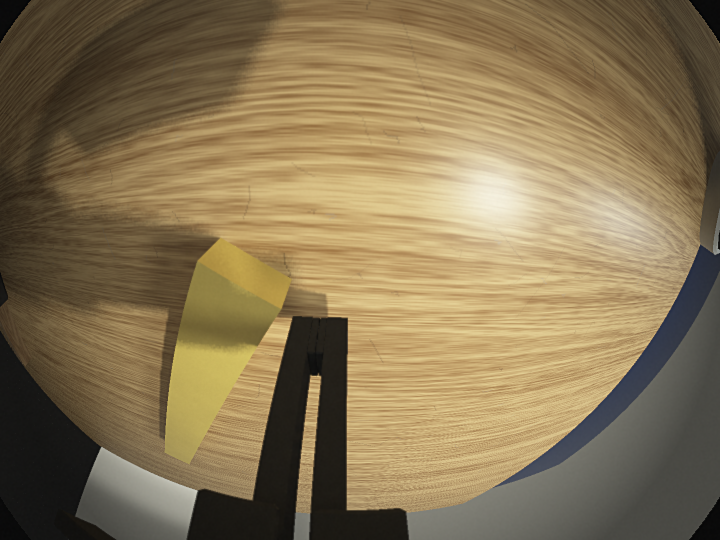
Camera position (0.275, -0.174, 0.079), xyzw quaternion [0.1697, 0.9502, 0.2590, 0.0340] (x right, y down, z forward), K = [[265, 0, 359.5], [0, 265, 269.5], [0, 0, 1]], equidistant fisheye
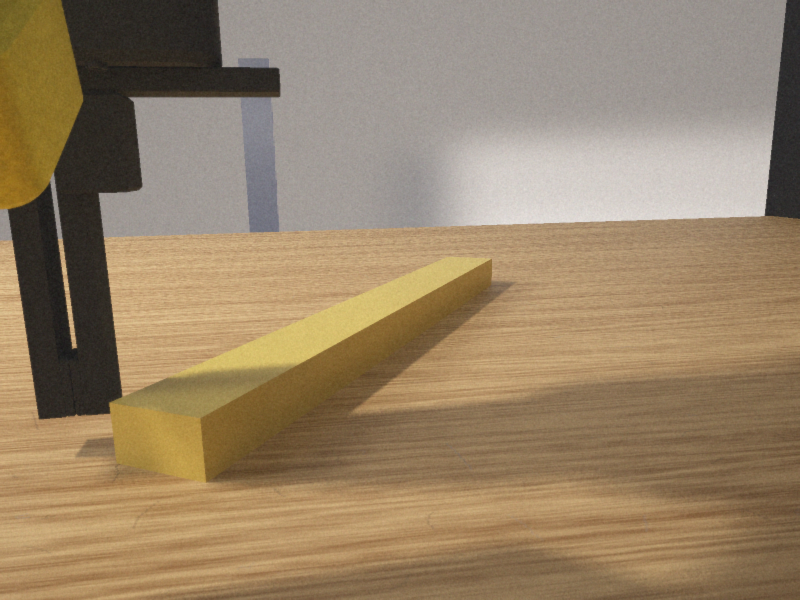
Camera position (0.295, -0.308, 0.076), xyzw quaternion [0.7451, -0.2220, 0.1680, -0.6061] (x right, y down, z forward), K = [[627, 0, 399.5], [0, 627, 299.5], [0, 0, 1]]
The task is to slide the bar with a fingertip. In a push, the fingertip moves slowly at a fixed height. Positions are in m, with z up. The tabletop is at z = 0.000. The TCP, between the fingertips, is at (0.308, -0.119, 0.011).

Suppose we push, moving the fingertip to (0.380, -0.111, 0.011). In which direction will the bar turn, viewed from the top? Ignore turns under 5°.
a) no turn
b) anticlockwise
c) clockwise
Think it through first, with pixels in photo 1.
The push goes from (321, 329) to (197, 372).
In photo 1, it goes mostly left.
The center of mass is at (189, 414). Projected to the push's height, it's at (188, 418).
The push's line passes above the center of mass.
Pushing left, above the center of mass, turns it counterclockwise.
Answer: b
